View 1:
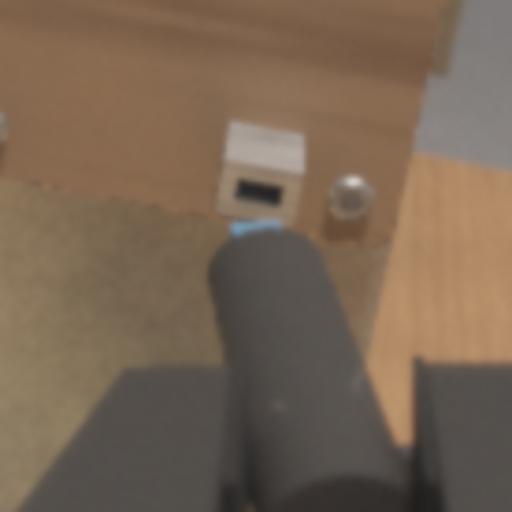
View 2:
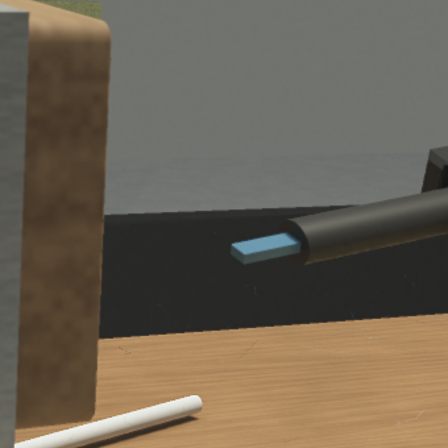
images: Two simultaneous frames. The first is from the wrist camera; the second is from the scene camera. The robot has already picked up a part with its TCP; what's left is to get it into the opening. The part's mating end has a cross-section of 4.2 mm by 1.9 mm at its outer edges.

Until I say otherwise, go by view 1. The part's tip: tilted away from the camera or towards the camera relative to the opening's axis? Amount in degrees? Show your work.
If it were straight, the part would be seen about 21° from end-on
It's seen about 17° from end-on
Its back end leans 21 - 17 = 4° towards the camera, so its tip points away from the camera
Answer: Away, 4°

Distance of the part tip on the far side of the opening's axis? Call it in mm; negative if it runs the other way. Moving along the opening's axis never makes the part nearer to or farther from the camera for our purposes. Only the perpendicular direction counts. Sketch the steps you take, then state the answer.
View 1: tip at (254, 231), opening at (258, 193)
View 2: tip at (237, 254), opening at (84, 300)
Let g be the gap along the axis, d the offset away from view 1's camera, and s the offset to the right in view 1
s ≈ -0.1 mm
In view 1 it looks 3.3 mm out along the axis: 0.34 g + 0.94 d = 3.3
In view 2 it looks 26.2 mm out along the axis: 0.93 g - 0.15 d - 0.35 s = 26.2
Solving: g = 27.1 mm, d = -6.3 mm
Answer: -6.3

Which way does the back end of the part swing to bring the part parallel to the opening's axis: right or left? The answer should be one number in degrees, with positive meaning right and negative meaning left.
-6
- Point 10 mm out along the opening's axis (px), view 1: (255, 228)
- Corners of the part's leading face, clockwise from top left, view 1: (230, 222), (278, 220), (279, 240), (230, 243)
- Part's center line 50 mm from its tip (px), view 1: (322, 463)
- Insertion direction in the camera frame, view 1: [0.00, -0.18, 0.98]
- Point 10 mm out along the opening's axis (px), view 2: (141, 295)
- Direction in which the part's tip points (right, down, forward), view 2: [-0.82, 0.15, -0.55]
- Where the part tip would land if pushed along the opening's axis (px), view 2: (88, 264)
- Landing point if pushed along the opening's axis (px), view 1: (263, 134)

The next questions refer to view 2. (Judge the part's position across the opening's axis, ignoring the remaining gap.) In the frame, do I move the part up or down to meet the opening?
down

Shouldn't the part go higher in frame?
No
